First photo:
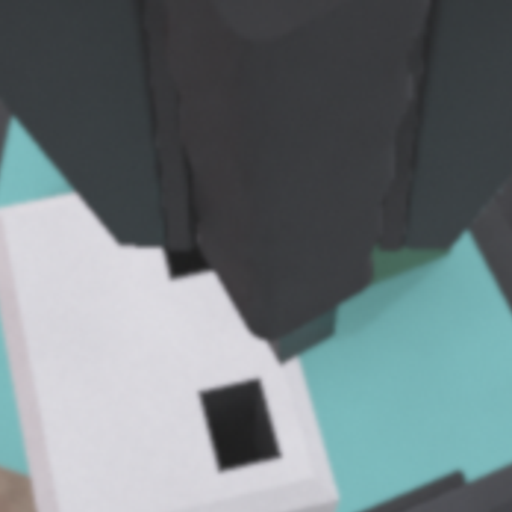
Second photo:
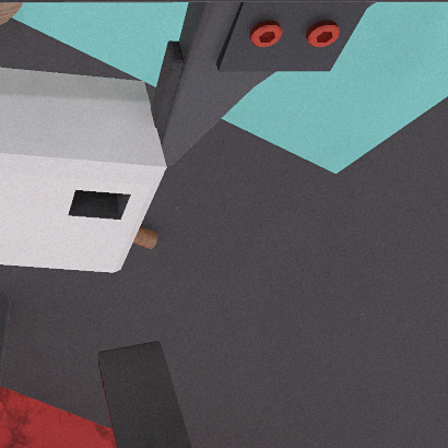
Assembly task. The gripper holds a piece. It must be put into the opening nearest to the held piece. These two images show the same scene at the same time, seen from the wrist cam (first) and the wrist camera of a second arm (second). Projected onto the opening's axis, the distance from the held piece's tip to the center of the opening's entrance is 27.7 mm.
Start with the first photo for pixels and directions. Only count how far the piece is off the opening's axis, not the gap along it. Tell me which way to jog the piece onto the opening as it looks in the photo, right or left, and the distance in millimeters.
Left, 3 millimeters
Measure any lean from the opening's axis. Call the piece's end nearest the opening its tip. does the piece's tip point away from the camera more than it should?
yes
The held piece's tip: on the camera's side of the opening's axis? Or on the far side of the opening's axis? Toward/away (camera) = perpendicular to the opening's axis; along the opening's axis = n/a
far side
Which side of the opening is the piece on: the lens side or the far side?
the far side
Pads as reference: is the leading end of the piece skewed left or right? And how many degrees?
0.0 deg
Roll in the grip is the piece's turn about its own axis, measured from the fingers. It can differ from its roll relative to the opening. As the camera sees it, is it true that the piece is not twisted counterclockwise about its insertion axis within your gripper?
No
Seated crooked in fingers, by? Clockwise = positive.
-30.4°
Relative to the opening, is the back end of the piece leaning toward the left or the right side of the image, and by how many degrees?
Toward the left side, 2.1 degrees
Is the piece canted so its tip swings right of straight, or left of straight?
Right
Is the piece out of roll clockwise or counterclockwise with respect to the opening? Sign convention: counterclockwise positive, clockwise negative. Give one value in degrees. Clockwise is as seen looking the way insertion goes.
15.3
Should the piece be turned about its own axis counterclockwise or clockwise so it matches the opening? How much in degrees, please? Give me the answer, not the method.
15.3 deg clockwise
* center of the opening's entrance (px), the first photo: (239, 424)
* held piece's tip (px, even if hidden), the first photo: (285, 314)
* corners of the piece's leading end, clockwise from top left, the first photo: (238, 293), (289, 265), (331, 335), (280, 364)
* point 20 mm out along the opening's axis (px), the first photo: (245, 352)
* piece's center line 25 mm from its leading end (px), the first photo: (285, 232)
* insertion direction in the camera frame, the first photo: [-0.04, 0.50, 0.86]
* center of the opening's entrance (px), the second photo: (98, 205)
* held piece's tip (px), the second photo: (128, 352)
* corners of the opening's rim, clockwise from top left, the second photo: (75, 190), (130, 194), (120, 219), (68, 215)
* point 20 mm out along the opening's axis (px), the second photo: (112, 311)
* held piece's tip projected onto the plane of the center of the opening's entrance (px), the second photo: (104, 192)
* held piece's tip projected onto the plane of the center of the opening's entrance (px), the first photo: (271, 419)
